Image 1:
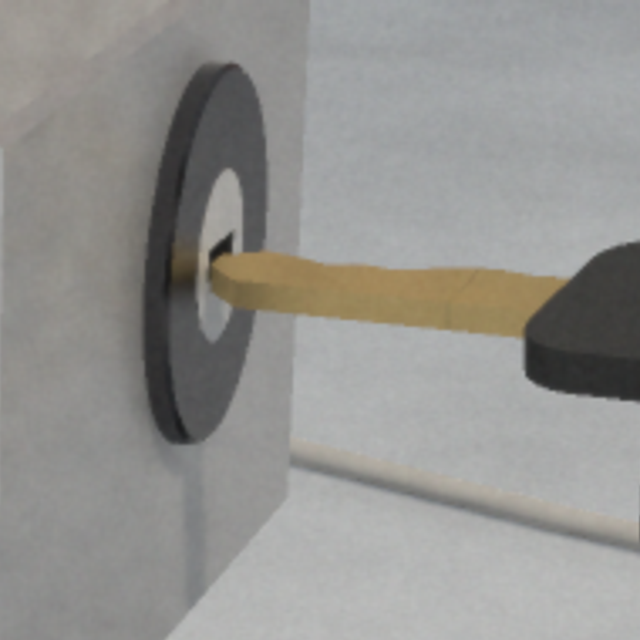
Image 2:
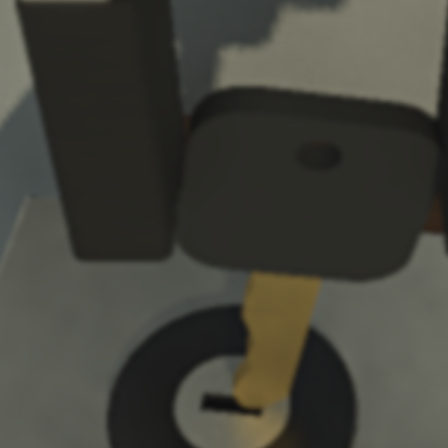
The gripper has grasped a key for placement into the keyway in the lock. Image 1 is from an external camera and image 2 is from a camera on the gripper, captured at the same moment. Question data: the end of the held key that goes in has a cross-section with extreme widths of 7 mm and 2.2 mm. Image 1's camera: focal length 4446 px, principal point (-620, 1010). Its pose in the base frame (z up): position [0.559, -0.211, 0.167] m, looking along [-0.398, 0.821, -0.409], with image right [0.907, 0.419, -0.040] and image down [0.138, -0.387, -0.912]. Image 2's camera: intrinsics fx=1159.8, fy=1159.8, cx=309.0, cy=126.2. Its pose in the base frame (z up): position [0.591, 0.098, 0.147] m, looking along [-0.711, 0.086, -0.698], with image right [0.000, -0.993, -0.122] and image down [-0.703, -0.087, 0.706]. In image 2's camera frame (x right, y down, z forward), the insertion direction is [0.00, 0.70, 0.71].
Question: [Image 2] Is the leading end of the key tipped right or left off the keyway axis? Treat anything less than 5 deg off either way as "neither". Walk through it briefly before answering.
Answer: Leading end at (252, 399)
30 mm back along its center line: (292, 243)
If it were straight, that would be at (242, 231)
The difference has a component of 49.3 px right
At about 10.47 px/mm, that's 49.3 / 10.47 = 4.7 mm
Its tail end leans asin(4.7 / 30) = 9° that way, so its leading end points left
So: left
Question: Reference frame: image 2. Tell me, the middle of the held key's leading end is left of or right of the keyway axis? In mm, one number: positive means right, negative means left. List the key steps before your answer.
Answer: Leading end at (252, 399), keyway at (232, 404)
Gap along the axis ≈ 0.4 mm
Pushed straight in, it lands at (253, 400)
Its miss has a component of 20.9 px right
Scale that way ≈ 8.78 px/mm
Offset = 20.9 / 8.78 = 2.4 mm
So: 2.4
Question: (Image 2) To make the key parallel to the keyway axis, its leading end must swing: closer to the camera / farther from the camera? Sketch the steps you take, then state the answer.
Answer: Leading end at (252, 399)
30 mm back along its center line: (292, 243)
If it were straight, that would be at (242, 231)
The difference has a component of 13.8 px closer to the camera
At about 8.14 px/mm, that's 13.8 / 8.14 = 1.7 mm
Its tail end leans asin(1.7 / 30) = 3° that way, so its leading end points farther from the camera
So: closer
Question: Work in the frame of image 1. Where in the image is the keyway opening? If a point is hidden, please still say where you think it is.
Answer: (220, 255)
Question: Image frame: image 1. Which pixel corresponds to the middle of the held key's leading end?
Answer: (216, 273)
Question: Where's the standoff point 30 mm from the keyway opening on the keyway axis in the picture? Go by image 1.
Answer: (622, 284)
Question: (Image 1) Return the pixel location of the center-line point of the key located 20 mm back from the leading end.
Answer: (469, 299)
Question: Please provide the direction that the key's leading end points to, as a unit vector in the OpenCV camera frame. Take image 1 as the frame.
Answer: [-0.82, -0.18, 0.54]
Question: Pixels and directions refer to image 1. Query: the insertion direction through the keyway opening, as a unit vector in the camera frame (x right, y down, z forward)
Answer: [-0.91, -0.14, 0.40]
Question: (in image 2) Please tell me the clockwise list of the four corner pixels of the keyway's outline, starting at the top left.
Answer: (203, 392), (265, 398), (262, 417), (199, 410)
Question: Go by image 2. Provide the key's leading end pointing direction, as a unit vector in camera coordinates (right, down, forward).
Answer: [-0.16, 0.67, 0.73]
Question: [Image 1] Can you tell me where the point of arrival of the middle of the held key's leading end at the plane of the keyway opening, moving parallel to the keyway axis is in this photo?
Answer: (211, 273)
